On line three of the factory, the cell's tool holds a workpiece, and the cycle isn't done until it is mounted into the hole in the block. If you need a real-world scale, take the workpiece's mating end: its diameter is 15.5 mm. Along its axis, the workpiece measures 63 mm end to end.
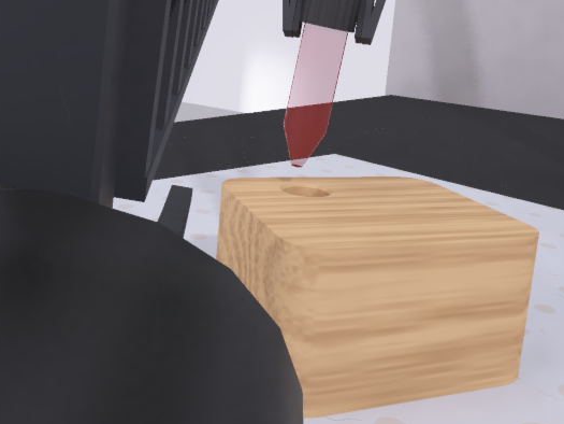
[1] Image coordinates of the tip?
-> (296,165)

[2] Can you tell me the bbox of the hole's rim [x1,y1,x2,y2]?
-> [282, 183, 329, 196]

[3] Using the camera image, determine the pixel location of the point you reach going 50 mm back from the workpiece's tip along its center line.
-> (326,27)

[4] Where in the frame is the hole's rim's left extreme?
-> (282,187)

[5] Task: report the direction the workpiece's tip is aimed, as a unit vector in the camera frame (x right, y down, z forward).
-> [-0.21, 0.97, 0.16]

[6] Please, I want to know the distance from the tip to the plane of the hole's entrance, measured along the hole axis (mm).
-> 9 mm

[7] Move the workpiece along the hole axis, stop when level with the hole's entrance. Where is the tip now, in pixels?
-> (294,189)

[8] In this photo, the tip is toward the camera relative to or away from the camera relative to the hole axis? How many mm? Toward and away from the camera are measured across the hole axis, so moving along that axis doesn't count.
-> toward, 2 mm

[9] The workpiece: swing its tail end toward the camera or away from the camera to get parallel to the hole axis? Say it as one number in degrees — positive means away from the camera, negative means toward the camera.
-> 1

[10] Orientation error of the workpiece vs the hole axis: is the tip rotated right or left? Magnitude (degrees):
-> left, 7°

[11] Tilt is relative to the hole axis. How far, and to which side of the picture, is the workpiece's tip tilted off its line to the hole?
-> 7° to the left

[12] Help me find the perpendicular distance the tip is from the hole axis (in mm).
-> 5 mm
